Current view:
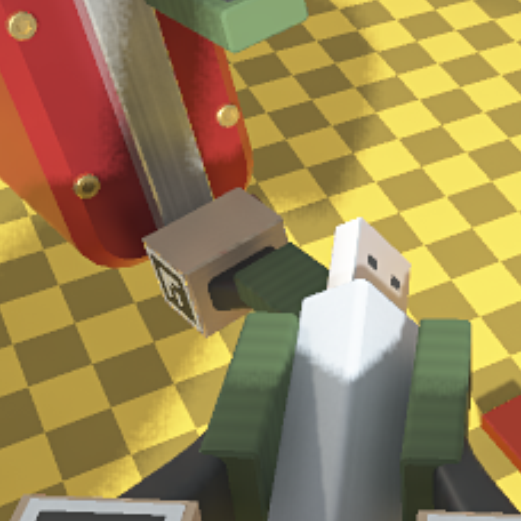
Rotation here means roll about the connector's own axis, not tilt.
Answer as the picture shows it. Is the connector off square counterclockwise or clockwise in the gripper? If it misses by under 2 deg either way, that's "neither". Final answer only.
counterclockwise
